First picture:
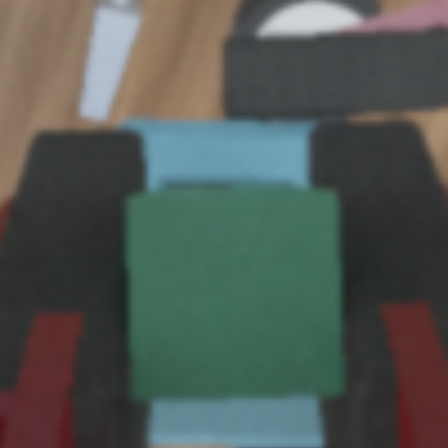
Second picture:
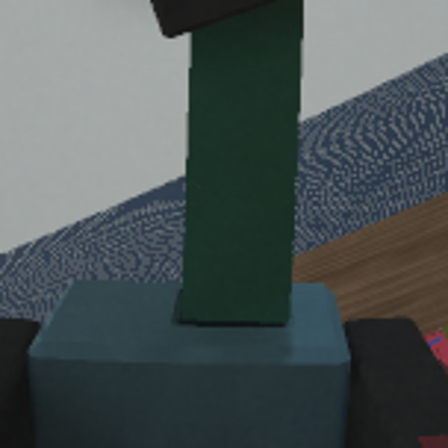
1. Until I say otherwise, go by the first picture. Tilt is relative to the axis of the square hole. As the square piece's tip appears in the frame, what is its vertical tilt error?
Tip tilted down
